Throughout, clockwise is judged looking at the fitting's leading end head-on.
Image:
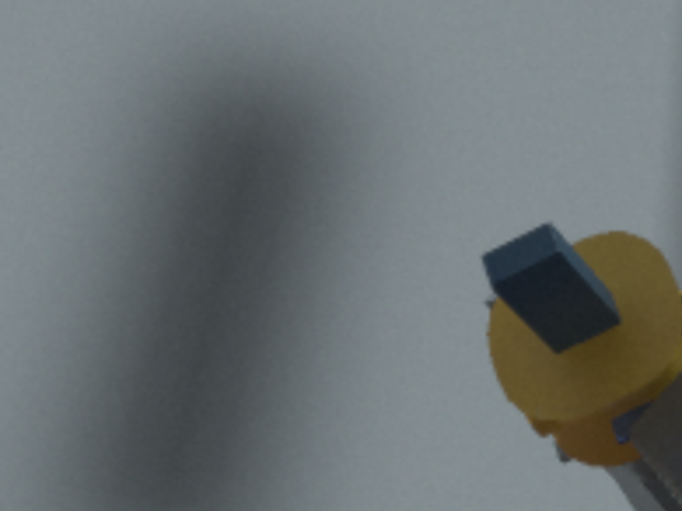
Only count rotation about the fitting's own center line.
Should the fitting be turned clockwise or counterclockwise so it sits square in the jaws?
counterclockwise
